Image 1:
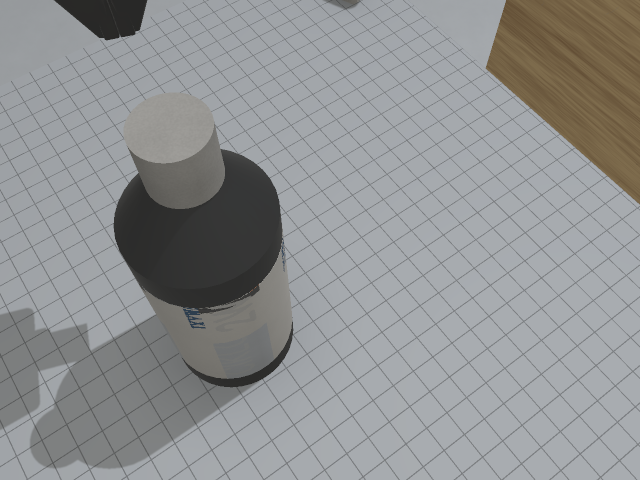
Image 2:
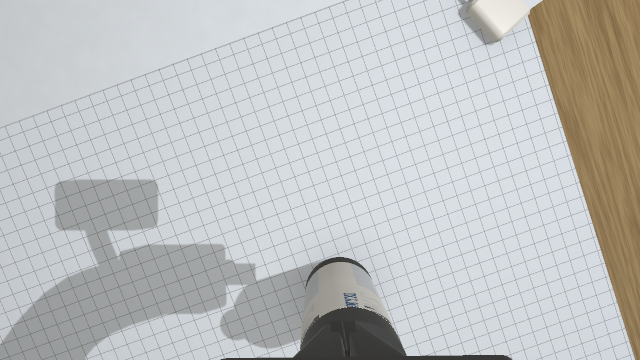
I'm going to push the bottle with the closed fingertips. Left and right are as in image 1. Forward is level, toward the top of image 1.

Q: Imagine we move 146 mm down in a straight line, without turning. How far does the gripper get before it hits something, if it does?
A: About 100 mm
